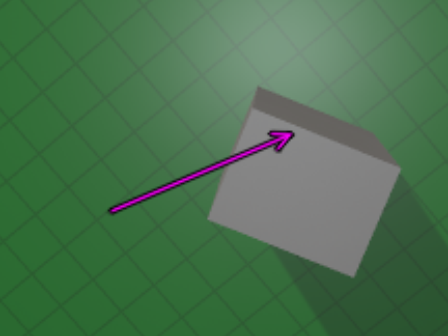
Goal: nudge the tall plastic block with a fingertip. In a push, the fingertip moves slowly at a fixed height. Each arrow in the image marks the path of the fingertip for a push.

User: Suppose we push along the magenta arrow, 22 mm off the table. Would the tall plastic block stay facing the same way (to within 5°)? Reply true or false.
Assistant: false
